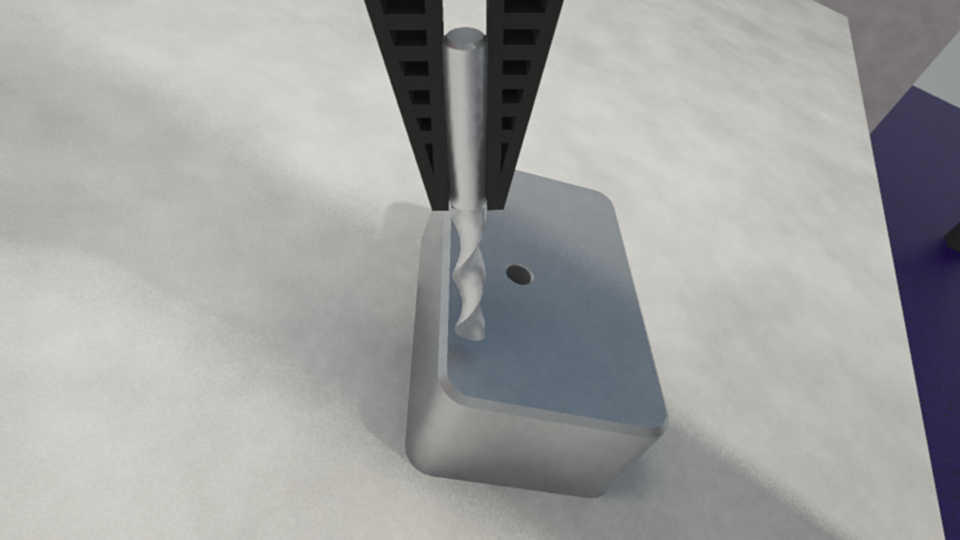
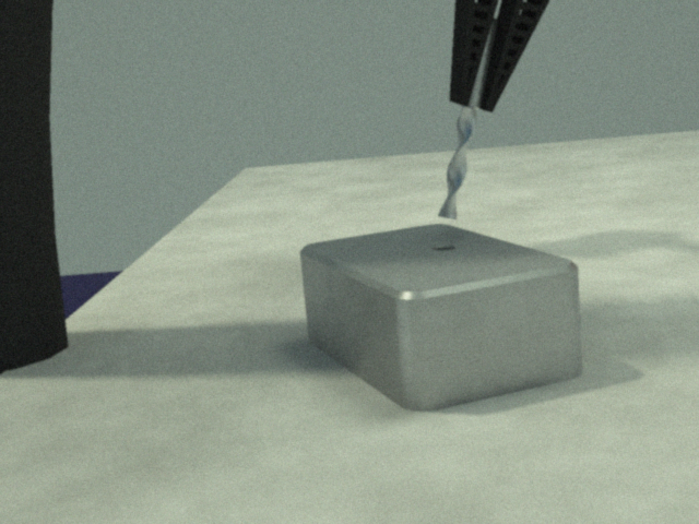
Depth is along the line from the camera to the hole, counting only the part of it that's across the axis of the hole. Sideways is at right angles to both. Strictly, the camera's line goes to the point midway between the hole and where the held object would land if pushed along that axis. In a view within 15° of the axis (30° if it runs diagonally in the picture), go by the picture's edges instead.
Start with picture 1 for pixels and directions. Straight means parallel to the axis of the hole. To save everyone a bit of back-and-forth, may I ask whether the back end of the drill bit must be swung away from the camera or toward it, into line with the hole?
Away

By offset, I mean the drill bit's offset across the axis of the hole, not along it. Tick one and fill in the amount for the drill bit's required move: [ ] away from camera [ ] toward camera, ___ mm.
Away from camera, 37.1 mm

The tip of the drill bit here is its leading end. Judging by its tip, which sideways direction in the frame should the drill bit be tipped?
Left

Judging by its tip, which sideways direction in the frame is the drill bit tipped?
Right

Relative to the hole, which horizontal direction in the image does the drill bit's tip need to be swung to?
Left

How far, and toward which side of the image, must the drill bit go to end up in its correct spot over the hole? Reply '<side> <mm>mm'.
right 5.0mm
